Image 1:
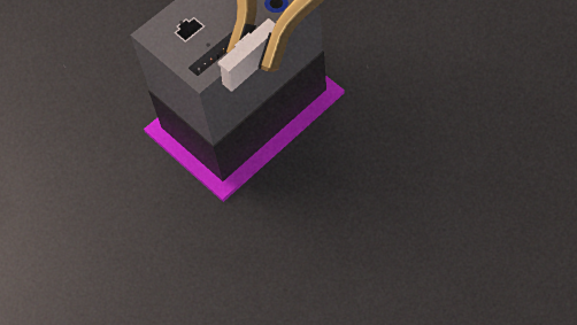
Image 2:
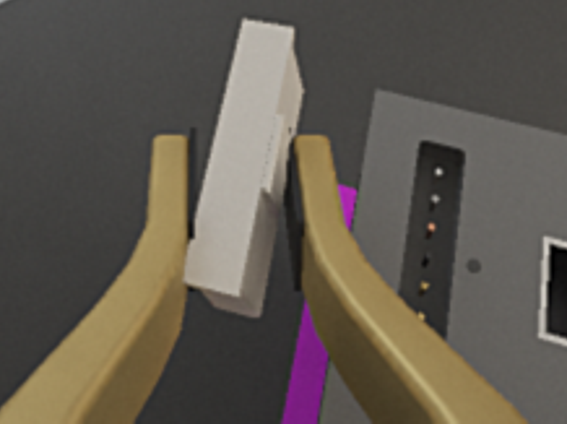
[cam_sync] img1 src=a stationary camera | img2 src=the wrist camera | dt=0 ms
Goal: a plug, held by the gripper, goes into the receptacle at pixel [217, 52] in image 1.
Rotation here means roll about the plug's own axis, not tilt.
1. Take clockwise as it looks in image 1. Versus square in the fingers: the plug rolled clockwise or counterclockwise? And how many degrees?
15° clockwise
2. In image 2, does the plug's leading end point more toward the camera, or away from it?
away
